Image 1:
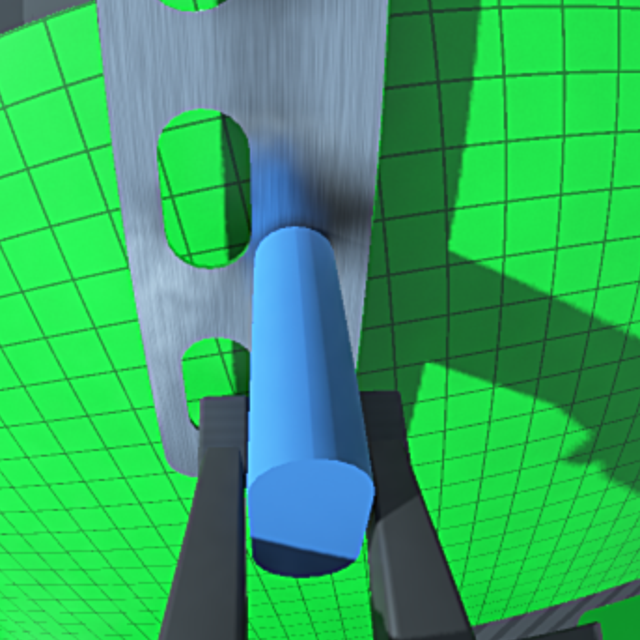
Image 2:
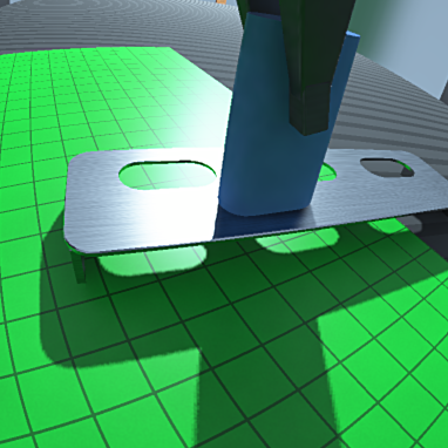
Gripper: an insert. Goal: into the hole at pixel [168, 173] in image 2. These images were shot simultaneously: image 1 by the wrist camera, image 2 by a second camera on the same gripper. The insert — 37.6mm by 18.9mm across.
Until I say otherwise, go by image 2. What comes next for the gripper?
Swing the insert's rear end 3° right, pivoting on its leading end. Shift the insert 38 mm left and 5 mm to the far side. Then slide it straight in.
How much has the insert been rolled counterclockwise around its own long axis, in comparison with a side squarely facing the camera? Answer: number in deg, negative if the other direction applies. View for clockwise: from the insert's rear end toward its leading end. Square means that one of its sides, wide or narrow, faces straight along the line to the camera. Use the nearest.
32
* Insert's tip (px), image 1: (294, 294)
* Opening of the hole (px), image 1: (220, 392)
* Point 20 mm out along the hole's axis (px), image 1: (217, 445)
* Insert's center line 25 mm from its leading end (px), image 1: (299, 364)
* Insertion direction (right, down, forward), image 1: [-0.02, -0.61, 0.79]
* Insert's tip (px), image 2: (266, 197)
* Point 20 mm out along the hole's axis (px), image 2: (173, 126)
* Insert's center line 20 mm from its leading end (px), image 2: (276, 149)
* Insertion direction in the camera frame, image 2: [-0.26, 0.81, 0.53]
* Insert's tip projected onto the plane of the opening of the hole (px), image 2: (265, 199)
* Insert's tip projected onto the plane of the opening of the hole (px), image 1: (294, 292)
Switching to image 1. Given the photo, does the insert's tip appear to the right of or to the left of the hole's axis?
Right
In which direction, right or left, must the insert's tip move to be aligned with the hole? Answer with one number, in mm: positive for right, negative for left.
-20
